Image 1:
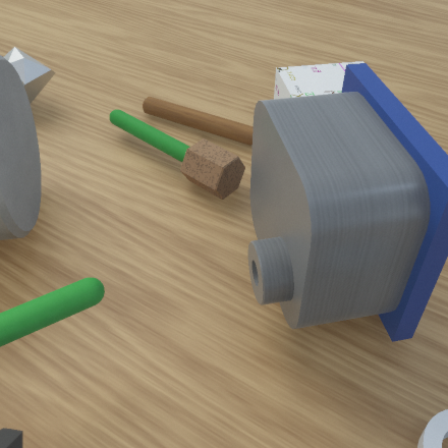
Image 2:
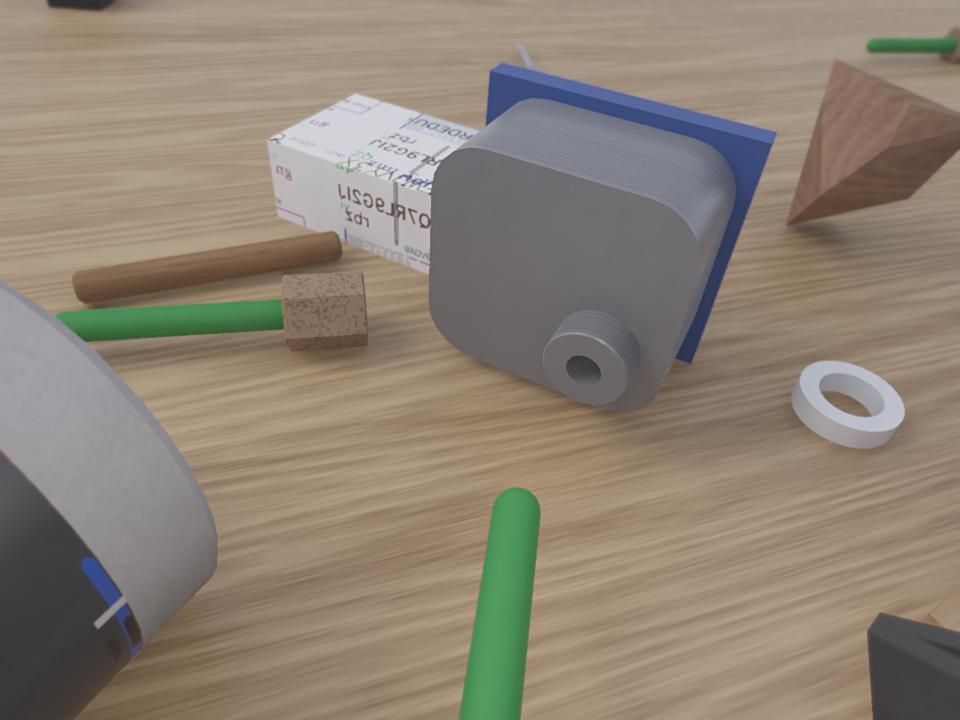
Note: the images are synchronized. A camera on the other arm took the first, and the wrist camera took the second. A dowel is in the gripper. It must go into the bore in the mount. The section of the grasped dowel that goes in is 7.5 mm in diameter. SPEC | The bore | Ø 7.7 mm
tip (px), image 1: (103, 285)
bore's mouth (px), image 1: (255, 273)
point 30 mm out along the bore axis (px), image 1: (151, 289)
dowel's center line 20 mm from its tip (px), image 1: (24, 319)
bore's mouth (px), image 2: (583, 370)
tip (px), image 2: (519, 492)
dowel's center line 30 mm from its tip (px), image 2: (494, 683)
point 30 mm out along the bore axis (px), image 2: (523, 467)
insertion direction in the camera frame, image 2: [0.46, -0.57, 0.68]
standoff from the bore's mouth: 41.9 mm
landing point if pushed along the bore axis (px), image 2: (608, 344)
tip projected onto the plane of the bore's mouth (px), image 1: (259, 262)
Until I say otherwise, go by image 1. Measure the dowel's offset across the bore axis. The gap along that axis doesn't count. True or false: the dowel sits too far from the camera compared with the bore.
False
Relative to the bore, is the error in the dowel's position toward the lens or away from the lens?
Toward the lens
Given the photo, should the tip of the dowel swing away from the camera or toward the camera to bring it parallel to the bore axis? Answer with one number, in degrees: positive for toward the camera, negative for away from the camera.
12
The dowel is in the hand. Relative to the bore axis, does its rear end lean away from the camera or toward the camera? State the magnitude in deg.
toward, 12°
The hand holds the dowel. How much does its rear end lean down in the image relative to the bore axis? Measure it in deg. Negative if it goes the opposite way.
15
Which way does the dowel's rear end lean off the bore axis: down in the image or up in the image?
down
